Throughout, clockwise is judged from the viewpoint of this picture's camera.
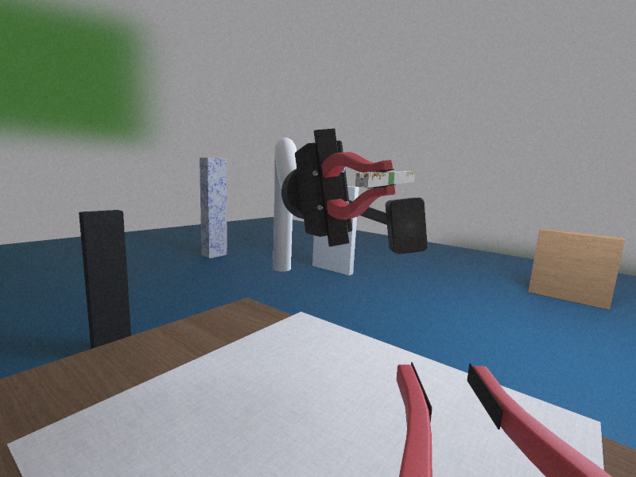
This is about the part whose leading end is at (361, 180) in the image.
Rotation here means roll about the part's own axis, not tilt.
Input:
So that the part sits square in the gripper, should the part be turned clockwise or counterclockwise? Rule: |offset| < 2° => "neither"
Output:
counterclockwise

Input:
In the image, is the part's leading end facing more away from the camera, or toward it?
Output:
toward

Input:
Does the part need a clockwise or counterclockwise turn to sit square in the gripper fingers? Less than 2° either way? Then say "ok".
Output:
counterclockwise
